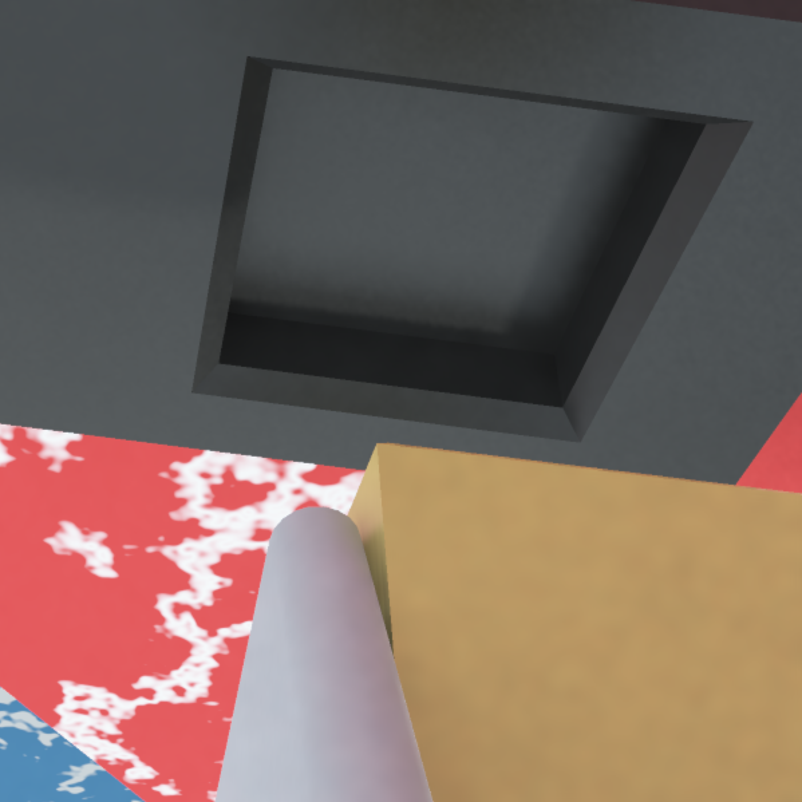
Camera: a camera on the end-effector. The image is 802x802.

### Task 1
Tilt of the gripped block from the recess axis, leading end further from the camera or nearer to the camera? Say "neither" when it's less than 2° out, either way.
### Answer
neither

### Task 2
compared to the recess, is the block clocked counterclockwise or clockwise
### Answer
clockwise

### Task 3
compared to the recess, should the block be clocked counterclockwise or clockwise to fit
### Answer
counterclockwise
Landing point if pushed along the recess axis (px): (495, 222)

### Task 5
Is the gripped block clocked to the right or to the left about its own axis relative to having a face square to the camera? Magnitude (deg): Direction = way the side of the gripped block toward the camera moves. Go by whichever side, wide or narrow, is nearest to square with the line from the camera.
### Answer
Right, 25°
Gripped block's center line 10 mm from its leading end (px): (572, 770)
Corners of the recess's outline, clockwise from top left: (271, 85), (711, 141), (565, 425), (217, 380)
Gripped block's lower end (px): (543, 604)
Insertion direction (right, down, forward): [0.09, -0.75, 0.66]
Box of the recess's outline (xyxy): [217, 85, 711, 425]

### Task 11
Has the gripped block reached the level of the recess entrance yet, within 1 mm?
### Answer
No
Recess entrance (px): (435, 275)
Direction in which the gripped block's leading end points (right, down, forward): [0.05, -0.75, 0.66]

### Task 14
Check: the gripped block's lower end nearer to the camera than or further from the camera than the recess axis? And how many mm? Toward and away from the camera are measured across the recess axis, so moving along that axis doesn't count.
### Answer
Nearer, 4.5 mm

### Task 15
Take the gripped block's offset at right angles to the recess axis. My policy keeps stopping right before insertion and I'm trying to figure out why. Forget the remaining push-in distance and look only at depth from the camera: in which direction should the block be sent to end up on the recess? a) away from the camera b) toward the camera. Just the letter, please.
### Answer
a
